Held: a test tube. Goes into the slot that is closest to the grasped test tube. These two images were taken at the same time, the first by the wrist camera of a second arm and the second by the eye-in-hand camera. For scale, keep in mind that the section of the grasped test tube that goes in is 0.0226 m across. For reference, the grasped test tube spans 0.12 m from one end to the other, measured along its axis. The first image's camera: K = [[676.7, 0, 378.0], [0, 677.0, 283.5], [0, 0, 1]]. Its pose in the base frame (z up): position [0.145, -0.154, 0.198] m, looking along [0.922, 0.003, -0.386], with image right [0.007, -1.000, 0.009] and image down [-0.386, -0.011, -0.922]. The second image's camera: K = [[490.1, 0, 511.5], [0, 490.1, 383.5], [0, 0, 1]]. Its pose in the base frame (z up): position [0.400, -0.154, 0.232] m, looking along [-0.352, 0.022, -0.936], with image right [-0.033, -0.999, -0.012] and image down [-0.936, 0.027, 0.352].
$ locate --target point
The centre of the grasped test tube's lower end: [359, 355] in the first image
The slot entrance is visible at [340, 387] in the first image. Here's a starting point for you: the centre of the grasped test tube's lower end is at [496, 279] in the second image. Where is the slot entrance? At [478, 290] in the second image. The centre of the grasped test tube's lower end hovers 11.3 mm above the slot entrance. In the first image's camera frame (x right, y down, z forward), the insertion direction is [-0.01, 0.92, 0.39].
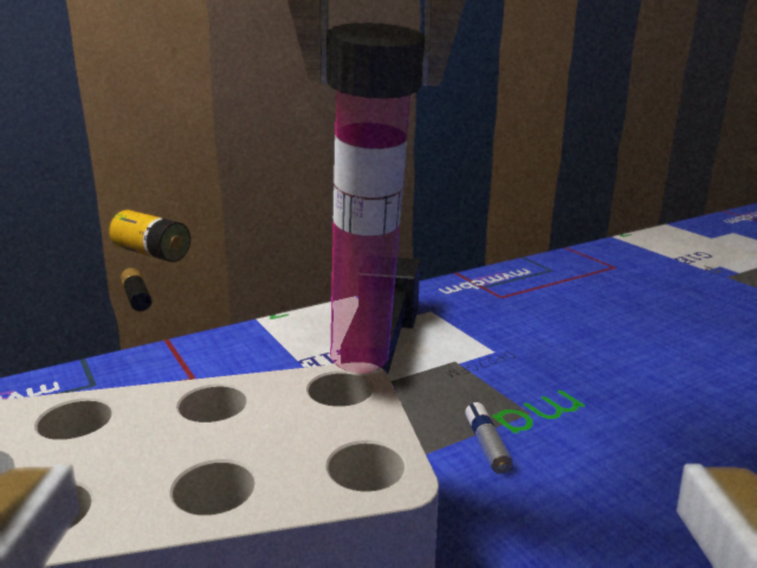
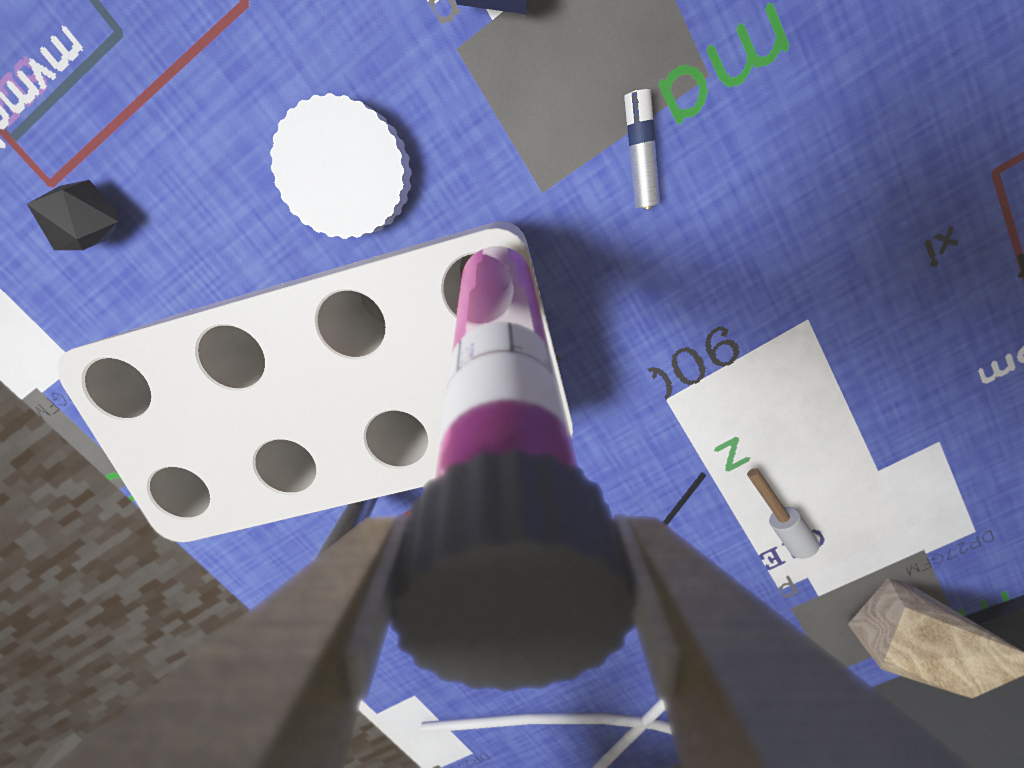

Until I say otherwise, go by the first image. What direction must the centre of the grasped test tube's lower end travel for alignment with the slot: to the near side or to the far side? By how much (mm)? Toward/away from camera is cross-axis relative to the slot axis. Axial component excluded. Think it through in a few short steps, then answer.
Tip at [359, 355], slot at [340, 387]
Gap along the axis ≈ 11.3 mm
Pushed straight in, it lands at [359, 381]
Its miss has a component of 6.2 px to the far side
Scale that way ≈ 1.34 px/mm
Offset = 6.2 / 1.34 = 4.6 mm
Answer: 4.6 mm to the near side

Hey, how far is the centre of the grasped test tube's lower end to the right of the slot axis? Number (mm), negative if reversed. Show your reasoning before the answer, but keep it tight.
Tip at [359, 355], slot at [340, 387]
Gap along the axis ≈ 11.3 mm
Pushed straight in, it lands at [359, 381]
Its miss has a component of 19.2 px right
Scale that way ≈ 2.57 px/mm
Offset = 19.2 / 2.57 = 7.5 mm
Answer: +7.5

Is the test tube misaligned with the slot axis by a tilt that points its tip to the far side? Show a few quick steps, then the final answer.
If it were straight, the test tube would be seen about 61° from end-on
It's seen about 51° from end-on
Its rear end leans 61 - 51 = 10° to the near side, so its tip points to the far side
Answer: Yes

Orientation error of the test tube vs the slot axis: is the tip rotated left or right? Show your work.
Tip at [359, 355]
50 mm back along its center line: [365, 243]
If it were straight, that would be at [359, 232]
The difference has a component of 5.7 px right
At about 2.84 px/mm, that's 5.7 / 2.84 = 2.0 mm
Its rear end leans asin(2.0 / 50) = 2° that way, so its tip points left
Answer: Left

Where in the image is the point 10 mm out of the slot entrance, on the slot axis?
[339, 365]

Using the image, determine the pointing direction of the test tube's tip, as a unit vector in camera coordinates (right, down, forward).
[-0.06, 0.84, 0.55]

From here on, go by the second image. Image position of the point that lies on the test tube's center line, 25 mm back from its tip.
[498, 309]

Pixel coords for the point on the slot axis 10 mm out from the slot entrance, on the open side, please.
[475, 295]

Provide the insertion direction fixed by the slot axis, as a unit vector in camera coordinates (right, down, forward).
[0.01, -0.35, 0.94]

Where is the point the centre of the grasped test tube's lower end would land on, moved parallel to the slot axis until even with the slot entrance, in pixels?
[498, 274]
